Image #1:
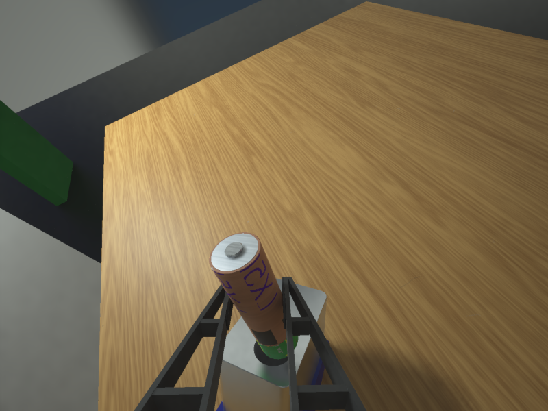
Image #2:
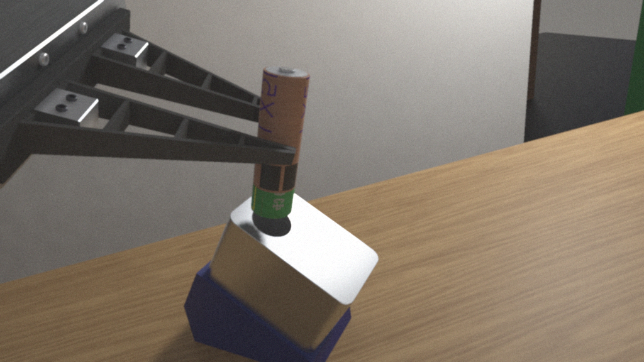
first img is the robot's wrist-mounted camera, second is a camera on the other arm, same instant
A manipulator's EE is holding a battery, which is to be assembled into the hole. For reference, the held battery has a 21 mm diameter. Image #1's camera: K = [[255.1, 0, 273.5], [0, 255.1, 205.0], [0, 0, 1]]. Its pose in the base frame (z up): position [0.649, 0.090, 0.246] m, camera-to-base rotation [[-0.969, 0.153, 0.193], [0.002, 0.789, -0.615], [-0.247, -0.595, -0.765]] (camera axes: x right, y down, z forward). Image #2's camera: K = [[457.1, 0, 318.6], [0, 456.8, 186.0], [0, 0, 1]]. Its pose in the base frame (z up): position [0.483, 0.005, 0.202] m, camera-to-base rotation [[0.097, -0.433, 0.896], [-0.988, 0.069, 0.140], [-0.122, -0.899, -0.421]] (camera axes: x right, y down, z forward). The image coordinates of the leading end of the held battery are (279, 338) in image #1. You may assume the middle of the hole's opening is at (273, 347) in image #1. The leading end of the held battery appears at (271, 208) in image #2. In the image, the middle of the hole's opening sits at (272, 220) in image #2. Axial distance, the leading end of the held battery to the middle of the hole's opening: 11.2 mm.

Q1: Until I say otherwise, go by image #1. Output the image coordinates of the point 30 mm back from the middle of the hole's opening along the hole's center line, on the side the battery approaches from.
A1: (272, 305)
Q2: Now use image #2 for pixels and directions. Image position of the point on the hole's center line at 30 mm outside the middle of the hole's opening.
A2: (292, 181)
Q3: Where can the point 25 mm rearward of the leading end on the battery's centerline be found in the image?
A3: (276, 163)
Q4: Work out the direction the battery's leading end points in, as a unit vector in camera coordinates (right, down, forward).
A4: [-0.14, 0.89, 0.43]
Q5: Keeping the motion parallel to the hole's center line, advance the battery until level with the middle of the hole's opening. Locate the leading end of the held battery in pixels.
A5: (264, 223)
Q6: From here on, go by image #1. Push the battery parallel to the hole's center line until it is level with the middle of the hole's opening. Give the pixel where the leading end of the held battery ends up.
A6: (279, 353)
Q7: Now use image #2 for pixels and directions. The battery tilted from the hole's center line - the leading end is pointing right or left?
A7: right
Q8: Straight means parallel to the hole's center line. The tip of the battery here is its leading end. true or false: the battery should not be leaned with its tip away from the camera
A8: false
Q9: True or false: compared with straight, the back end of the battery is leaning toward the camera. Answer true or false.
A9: false
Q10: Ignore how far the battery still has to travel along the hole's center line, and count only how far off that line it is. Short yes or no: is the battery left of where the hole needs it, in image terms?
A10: Yes
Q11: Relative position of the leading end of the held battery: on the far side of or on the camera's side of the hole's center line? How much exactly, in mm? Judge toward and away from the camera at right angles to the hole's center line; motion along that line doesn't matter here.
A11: 4.0 mm to the camera's side
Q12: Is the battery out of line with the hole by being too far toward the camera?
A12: Yes
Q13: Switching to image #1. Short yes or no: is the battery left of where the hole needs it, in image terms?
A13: No
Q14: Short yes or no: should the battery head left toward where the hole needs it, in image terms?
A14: Yes
